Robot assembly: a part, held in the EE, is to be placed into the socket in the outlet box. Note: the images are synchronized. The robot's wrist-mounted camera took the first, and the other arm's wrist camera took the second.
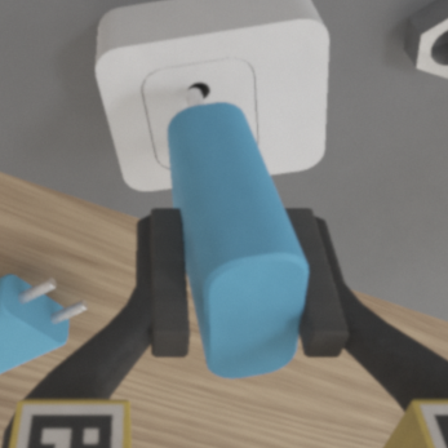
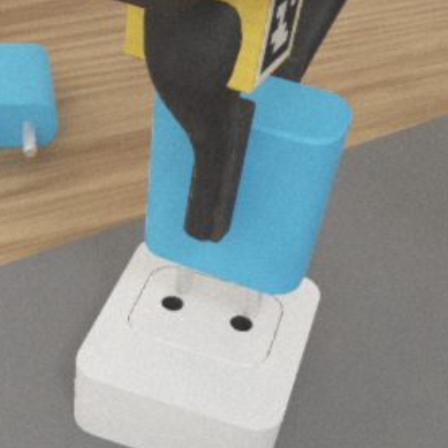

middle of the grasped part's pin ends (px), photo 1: (194, 121)
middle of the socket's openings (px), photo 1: (202, 118)
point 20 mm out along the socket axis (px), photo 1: (210, 168)
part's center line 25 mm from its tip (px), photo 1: (213, 187)
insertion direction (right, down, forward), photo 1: [-0.03, -0.63, 0.78]
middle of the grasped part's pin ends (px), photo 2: (216, 301)
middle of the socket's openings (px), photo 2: (206, 313)
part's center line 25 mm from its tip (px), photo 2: (229, 230)
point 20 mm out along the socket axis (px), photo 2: (218, 254)
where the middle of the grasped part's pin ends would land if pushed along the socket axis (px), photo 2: (214, 309)
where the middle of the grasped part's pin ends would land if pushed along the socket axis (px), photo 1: (193, 115)

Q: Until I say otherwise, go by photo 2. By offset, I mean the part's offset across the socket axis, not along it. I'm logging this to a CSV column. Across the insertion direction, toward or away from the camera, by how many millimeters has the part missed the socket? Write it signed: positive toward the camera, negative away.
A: -2

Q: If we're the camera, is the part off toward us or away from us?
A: away from us

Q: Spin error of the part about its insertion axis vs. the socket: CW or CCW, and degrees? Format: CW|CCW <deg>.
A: CW 4

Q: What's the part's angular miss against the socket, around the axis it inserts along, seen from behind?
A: 4 degrees clockwise

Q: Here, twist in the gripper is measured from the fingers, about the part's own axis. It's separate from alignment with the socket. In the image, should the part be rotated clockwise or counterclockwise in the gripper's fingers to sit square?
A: clockwise

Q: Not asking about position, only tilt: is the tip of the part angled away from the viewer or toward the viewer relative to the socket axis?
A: away

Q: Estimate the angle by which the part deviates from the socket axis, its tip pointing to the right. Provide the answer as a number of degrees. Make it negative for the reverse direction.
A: 1
